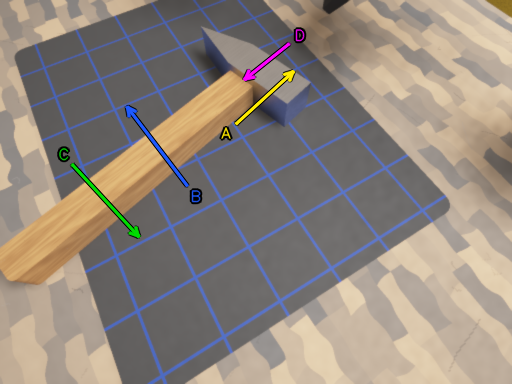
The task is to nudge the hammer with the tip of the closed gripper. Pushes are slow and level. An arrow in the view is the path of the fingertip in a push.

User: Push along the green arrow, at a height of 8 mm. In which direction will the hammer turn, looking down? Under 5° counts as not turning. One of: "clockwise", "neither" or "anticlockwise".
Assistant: anticlockwise
